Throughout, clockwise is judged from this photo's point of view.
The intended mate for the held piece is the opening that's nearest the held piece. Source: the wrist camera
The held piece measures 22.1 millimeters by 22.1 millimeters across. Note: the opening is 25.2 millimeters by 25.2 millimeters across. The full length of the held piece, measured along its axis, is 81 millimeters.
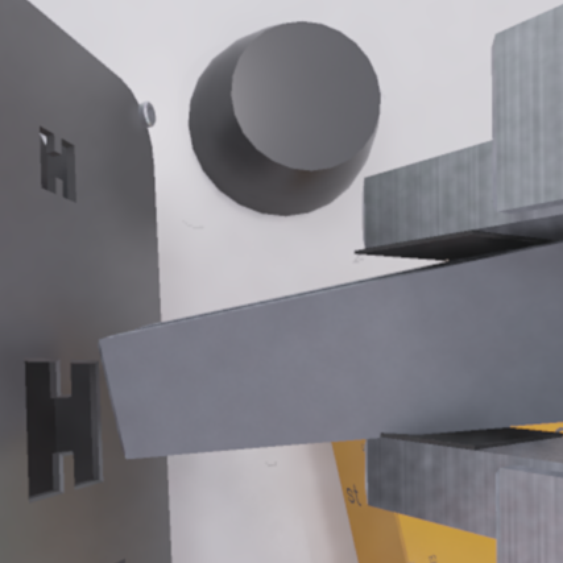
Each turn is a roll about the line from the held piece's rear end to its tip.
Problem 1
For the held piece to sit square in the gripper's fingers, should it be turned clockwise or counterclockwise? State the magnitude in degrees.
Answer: Clockwise, 8 deg
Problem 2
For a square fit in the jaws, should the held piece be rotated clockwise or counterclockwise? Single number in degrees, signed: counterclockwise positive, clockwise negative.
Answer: -8
